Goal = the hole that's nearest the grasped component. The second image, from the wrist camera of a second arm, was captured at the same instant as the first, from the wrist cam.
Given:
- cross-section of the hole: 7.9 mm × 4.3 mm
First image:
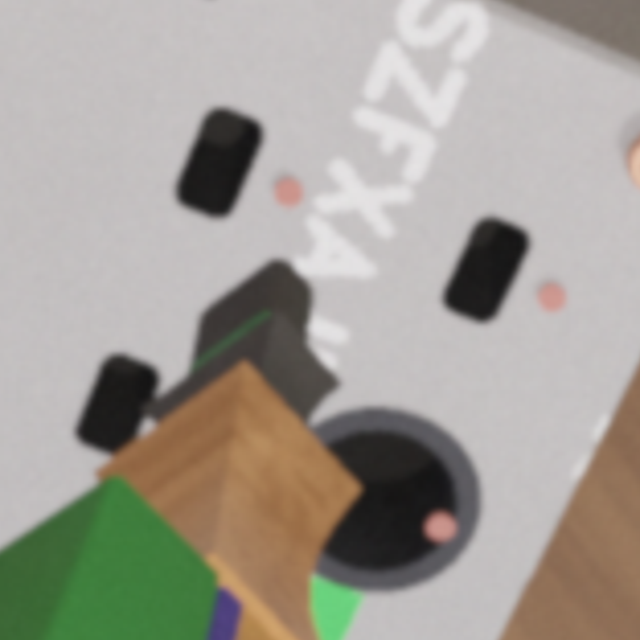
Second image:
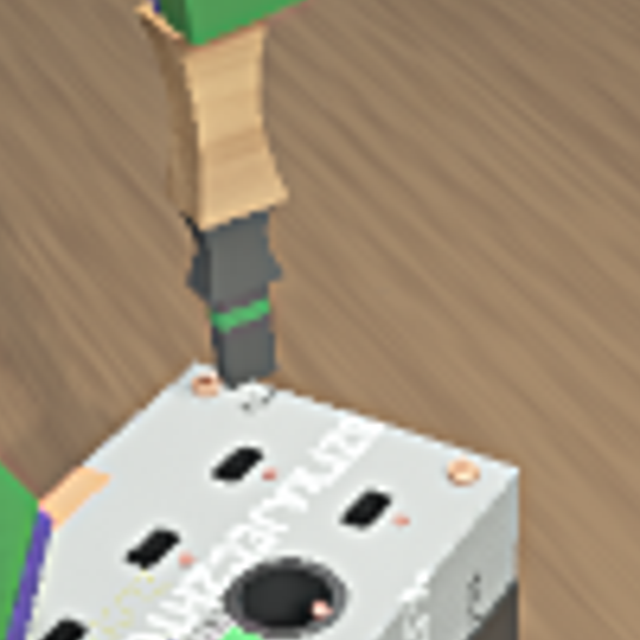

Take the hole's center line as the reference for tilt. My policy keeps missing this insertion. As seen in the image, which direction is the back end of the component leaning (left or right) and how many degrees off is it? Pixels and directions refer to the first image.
Left, 3 degrees
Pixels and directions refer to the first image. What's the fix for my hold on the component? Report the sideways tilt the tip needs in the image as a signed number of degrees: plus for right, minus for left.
-3°
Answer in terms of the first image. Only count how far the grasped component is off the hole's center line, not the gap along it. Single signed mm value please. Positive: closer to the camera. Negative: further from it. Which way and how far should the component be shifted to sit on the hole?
2.6
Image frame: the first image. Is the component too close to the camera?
No.
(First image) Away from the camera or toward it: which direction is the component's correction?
Toward the camera.
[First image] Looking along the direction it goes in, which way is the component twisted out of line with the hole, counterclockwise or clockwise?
It's twisted 28° clockwise out of line.
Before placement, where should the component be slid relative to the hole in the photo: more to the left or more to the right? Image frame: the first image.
It should be slid more to the left.
